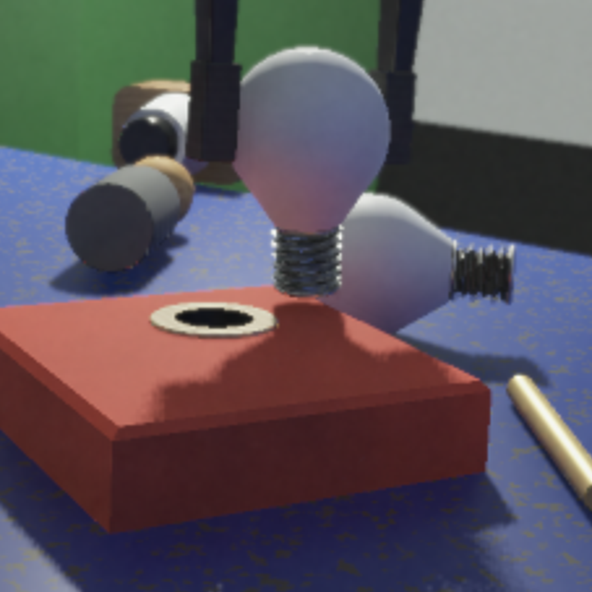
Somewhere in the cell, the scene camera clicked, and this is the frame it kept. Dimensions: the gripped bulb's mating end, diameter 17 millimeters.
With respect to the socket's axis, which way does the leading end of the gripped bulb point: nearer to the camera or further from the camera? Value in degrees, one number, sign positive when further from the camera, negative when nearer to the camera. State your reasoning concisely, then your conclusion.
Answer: If it were straight, the gripped bulb would be seen about 76° from end-on
It's seen about 70° from end-on
Its back end leans 76 - 70 = 6° nearer to the camera, so its leading end points further from the camera
Final answer: +6
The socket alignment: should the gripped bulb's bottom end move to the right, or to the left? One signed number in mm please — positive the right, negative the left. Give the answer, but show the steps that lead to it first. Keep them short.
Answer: Leading end at (306,287), socket at (214,317)
Gap along the axis ≈ 2.8 mm
Pushed straight in, it lands at (306,298)
Its miss has a component of 91.0 px to the right
Scale that way ≈ 4.26 px/mm
Offset = 91.0 / 4.26 = 21.4 mm
Final answer: -21.4
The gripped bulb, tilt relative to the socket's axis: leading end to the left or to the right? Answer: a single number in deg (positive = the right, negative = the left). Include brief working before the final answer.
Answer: Leading end at (306,287)
50 mm back along its center line: (308,86)
If it were straight, that would be at (317,82)
The difference has a component of 9.5 px to the left
At about 4.25 px/mm, that's 9.5 / 4.25 = 2.2 mm
Its back end leans asin(2.2 / 50) = 3° that way, so its leading end points to the right
Final answer: +3
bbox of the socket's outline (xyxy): [174, 307, 254, 328]
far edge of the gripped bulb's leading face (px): (306,276)
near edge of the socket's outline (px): (212,328)
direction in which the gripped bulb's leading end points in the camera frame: [-0.03, 0.96, 0.28]
